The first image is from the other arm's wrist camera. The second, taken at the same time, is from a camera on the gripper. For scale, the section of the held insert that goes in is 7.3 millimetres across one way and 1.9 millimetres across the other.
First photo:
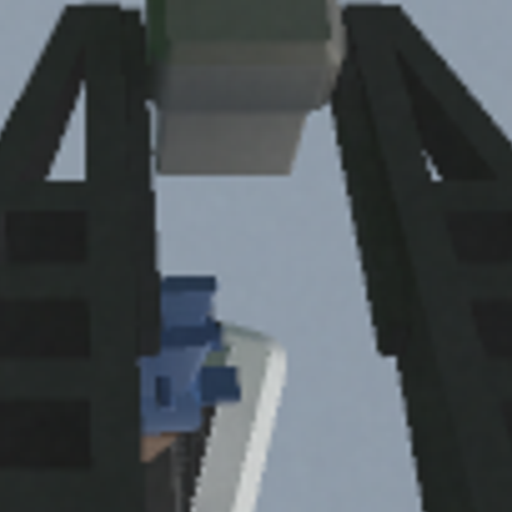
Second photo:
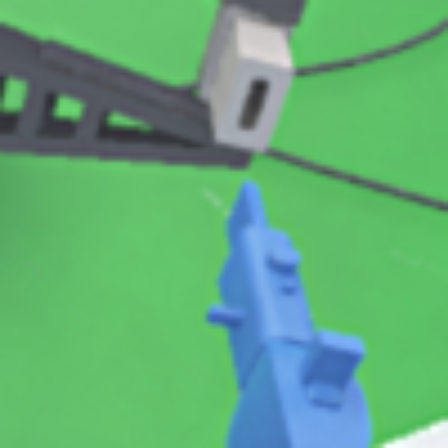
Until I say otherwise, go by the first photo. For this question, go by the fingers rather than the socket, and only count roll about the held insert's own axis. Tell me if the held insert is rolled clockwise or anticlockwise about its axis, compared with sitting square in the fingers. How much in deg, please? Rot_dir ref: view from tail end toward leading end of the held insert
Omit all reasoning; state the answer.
clockwise, 20°
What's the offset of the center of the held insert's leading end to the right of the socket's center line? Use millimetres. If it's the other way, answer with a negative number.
-1.1
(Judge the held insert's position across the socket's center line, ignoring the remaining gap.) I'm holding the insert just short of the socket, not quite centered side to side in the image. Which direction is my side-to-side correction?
Rightward.
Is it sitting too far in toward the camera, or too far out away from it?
Too far in toward the camera
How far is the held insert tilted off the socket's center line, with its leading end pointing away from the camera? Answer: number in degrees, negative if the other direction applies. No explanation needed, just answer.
-4
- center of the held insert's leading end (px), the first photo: (185, 284)
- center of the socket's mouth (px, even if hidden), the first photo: (221, 139)
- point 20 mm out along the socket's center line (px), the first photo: (205, 228)
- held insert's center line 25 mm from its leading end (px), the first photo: (161, 349)
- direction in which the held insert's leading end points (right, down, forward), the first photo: [0.05, -0.48, -0.88]
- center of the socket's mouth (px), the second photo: (253, 105)
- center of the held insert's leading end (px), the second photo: (240, 205)
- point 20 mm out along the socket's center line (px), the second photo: (265, 172)
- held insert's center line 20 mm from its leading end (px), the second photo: (262, 300)
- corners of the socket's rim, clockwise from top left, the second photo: (253, 77), (271, 81), (253, 133), (236, 128)
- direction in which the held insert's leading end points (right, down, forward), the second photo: [-0.09, -0.71, 0.70]
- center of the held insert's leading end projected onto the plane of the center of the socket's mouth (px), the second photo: (227, 111)
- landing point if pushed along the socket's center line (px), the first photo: (204, 170)
